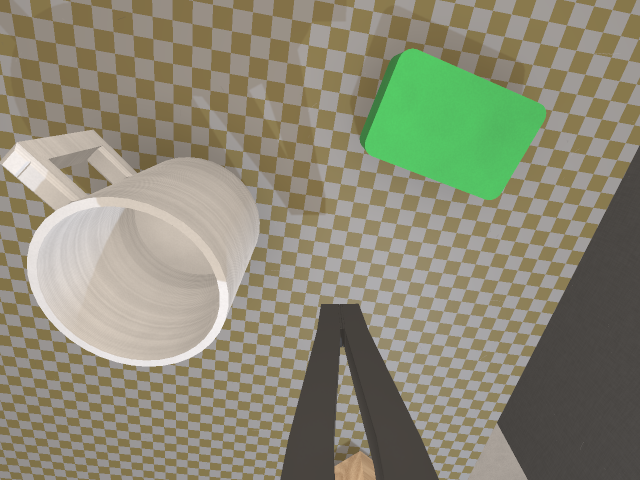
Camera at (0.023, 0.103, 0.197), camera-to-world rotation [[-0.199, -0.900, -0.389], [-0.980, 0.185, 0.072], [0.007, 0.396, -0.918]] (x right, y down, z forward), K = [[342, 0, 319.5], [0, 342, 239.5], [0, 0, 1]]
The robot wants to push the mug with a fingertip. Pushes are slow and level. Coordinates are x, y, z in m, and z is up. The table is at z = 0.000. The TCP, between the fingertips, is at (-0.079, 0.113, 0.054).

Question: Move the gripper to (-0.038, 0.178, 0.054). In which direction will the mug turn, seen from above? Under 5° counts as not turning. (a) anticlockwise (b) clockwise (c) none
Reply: c

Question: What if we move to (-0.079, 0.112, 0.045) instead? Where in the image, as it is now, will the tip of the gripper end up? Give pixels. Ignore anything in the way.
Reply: (341, 301)

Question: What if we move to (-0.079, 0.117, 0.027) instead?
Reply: (329, 286)

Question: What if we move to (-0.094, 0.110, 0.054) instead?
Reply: (351, 336)

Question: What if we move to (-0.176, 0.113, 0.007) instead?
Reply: (359, 382)

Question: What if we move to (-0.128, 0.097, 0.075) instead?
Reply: (391, 412)

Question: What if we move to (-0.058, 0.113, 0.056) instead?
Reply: (332, 280)

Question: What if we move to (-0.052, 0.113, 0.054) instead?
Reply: (329, 265)

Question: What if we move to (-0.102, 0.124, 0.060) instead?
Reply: (327, 359)
